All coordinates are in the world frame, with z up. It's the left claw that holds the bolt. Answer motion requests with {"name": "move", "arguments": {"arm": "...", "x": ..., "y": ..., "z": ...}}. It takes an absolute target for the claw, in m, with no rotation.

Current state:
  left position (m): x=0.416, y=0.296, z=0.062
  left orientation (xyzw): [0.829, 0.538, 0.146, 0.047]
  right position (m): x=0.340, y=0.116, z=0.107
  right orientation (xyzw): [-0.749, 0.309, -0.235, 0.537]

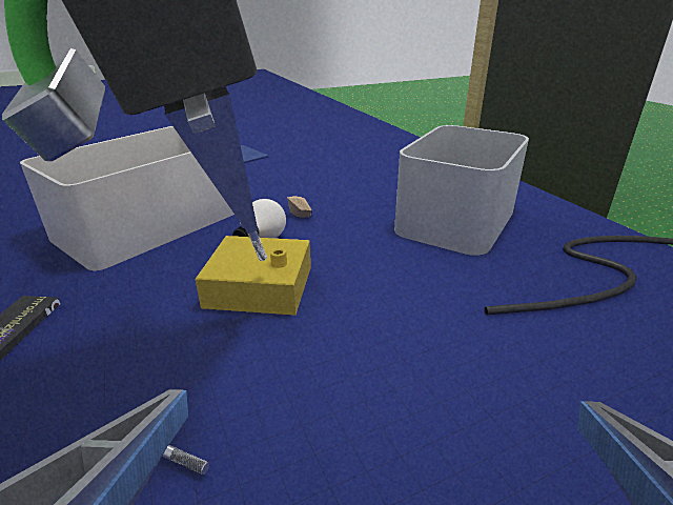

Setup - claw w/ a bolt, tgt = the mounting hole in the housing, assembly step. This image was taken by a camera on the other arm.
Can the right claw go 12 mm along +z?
{"name": "move", "arguments": {"arm": "right", "x": 0.340, "y": 0.116, "z": 0.119}}
